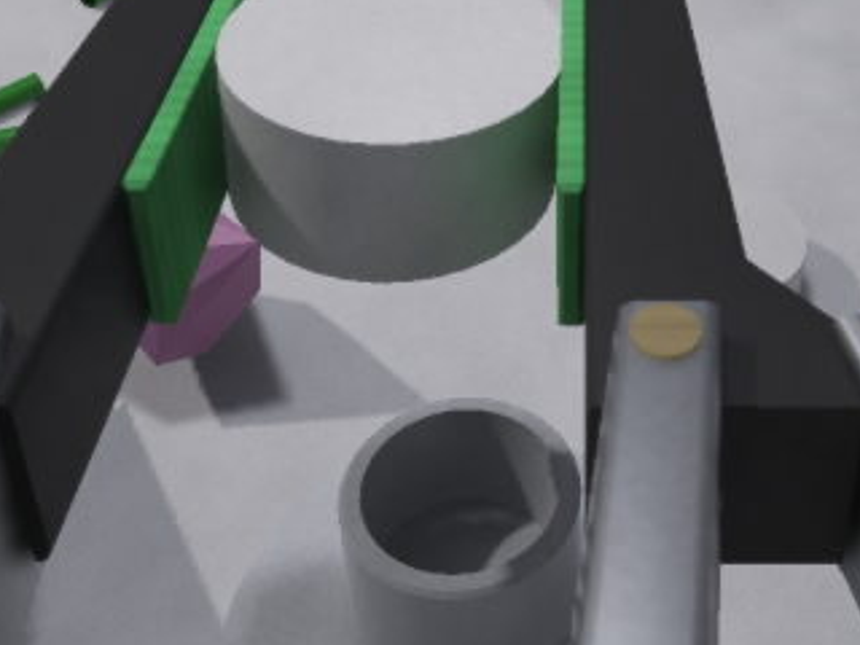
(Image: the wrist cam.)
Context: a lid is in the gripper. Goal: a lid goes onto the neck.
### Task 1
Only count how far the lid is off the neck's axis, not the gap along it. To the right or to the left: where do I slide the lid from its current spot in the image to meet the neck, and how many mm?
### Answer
To the right, 4 mm

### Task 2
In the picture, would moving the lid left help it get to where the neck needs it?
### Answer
No

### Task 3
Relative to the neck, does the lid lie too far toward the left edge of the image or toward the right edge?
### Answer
It lies too far toward the left edge.

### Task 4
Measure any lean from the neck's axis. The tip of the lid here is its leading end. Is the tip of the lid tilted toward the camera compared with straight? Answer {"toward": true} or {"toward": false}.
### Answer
{"toward": false}

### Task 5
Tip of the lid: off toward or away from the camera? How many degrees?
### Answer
Away, 2°

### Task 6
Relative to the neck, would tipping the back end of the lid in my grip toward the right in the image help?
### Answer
No

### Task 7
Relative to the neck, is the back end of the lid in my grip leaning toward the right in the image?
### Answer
Yes

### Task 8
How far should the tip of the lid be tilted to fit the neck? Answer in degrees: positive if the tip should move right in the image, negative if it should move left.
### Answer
+3°

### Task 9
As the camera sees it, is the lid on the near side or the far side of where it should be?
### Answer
the far side

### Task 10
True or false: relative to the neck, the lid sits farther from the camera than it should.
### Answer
True

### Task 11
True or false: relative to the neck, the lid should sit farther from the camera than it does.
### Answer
False
